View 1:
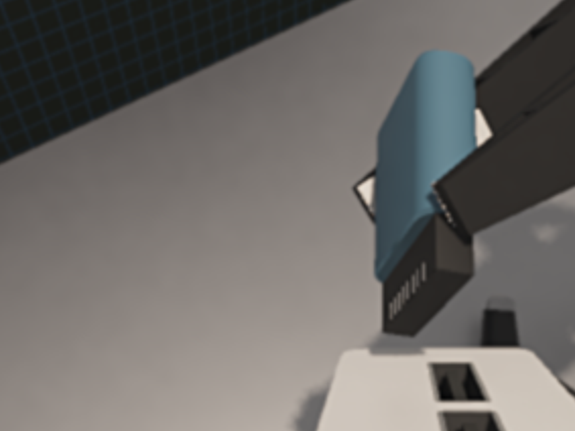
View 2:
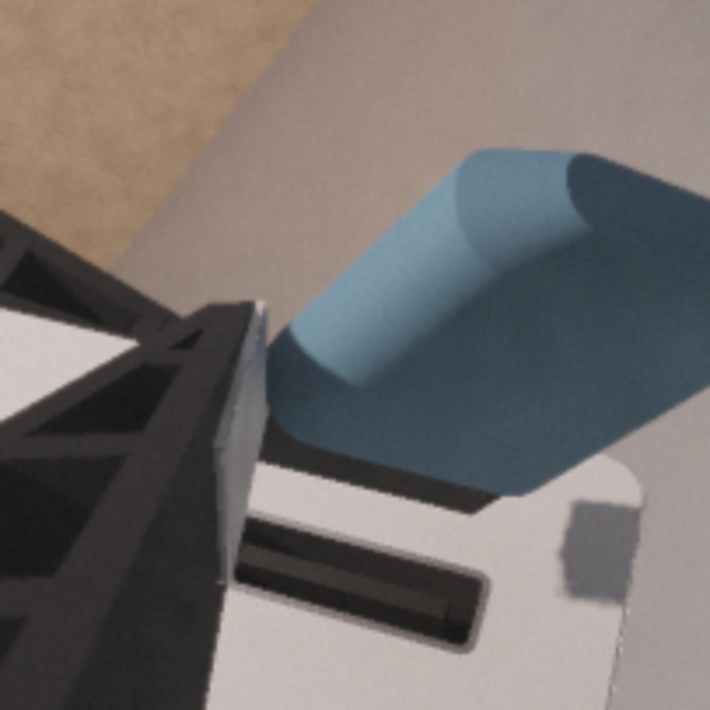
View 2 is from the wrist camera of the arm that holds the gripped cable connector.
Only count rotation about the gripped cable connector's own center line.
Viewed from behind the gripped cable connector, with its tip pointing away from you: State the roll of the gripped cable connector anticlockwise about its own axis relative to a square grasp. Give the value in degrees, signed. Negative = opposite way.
-3
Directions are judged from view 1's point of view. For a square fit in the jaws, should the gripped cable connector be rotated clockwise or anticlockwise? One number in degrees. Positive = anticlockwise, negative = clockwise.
-3
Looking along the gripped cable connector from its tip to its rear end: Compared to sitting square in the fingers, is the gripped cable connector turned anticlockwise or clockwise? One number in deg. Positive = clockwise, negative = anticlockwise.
-3
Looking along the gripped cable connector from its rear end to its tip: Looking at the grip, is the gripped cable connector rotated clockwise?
Yes
